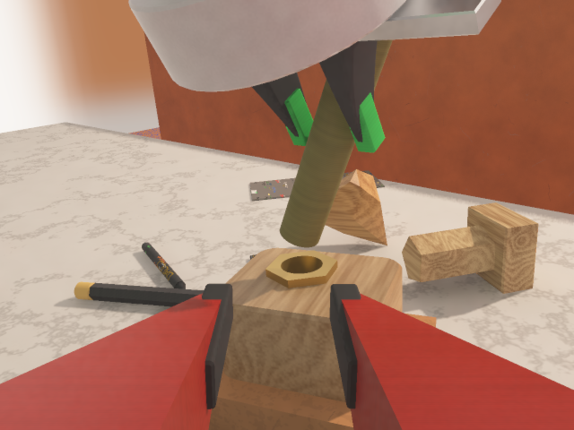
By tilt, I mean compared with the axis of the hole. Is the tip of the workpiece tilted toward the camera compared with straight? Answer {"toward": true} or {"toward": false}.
{"toward": false}
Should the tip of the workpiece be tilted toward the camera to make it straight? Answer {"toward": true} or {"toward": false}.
{"toward": true}
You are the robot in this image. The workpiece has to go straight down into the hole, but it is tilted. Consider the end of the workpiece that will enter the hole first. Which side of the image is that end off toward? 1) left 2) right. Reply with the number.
1
